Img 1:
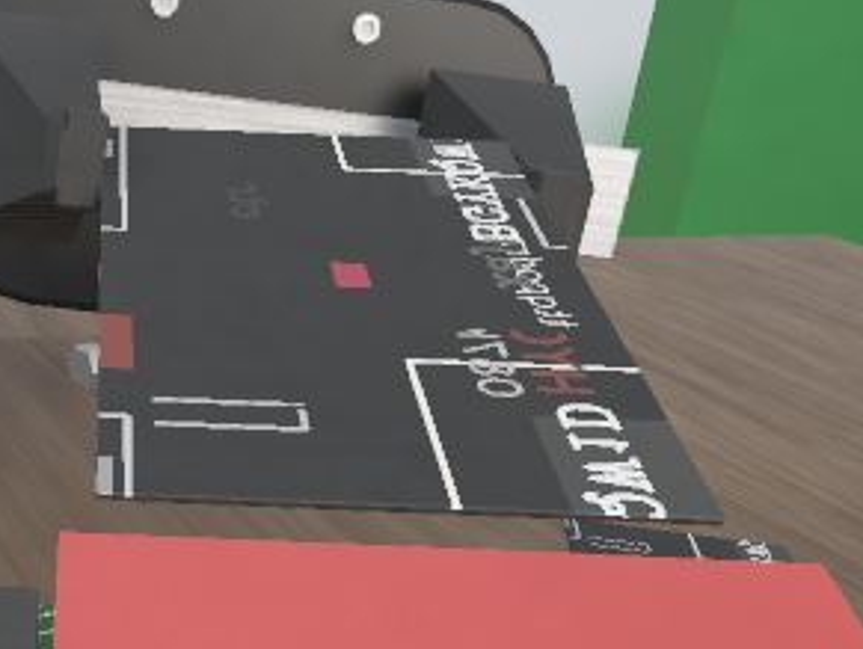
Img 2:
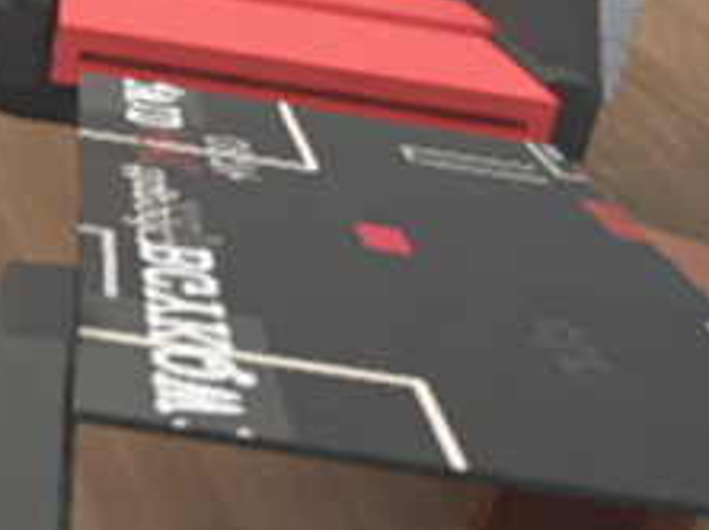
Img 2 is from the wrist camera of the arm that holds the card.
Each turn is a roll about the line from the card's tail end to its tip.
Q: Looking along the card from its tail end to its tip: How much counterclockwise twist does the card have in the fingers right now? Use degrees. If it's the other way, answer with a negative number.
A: -5.0
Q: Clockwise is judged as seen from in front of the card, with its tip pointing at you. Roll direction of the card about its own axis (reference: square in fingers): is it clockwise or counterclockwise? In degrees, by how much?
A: 5.0° counterclockwise
